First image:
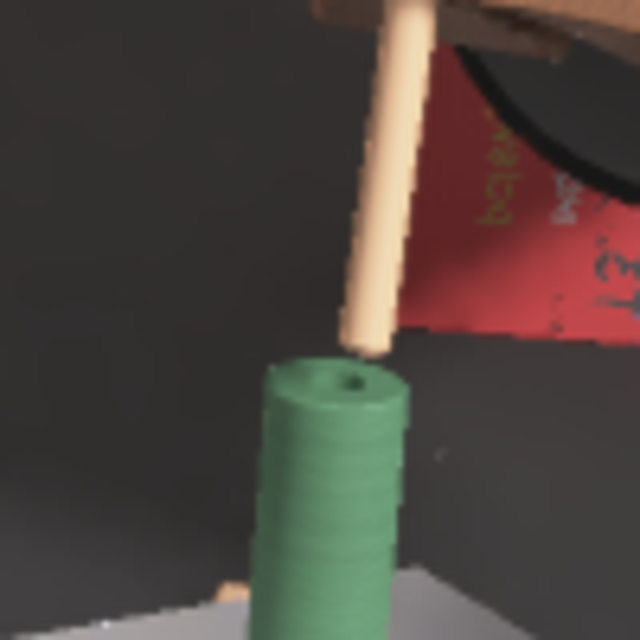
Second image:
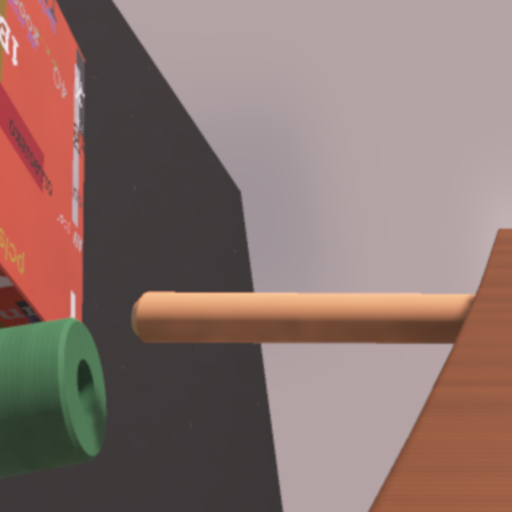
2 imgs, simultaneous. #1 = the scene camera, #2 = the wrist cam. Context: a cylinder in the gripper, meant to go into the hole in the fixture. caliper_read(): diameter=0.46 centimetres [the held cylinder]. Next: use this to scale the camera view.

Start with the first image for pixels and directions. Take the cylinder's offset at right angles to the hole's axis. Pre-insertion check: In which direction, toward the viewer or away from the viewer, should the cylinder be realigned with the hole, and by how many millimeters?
Away from the viewer, 5 mm
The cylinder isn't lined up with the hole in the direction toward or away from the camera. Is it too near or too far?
Too near
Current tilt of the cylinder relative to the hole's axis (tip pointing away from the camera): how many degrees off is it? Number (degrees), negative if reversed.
-14
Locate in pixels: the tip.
(363, 352)
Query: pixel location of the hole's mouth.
(337, 381)
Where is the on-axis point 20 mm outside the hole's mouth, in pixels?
(353, 175)
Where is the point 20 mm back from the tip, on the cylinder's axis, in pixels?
(393, 135)
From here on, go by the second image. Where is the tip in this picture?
(138, 317)
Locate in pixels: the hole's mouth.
(86, 387)
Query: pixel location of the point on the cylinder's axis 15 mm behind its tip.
(300, 318)
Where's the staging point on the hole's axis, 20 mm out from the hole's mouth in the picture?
(312, 347)
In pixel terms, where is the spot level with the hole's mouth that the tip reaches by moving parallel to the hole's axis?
(81, 326)
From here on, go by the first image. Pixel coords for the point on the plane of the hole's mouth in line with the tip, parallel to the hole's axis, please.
(359, 403)
